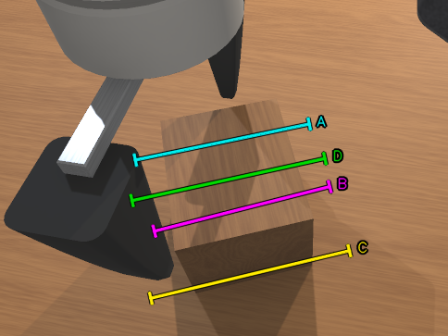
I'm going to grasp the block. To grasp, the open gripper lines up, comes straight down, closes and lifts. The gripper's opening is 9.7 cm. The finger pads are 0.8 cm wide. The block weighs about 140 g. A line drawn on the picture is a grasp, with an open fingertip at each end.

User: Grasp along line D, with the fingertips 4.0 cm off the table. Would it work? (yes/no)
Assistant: yes
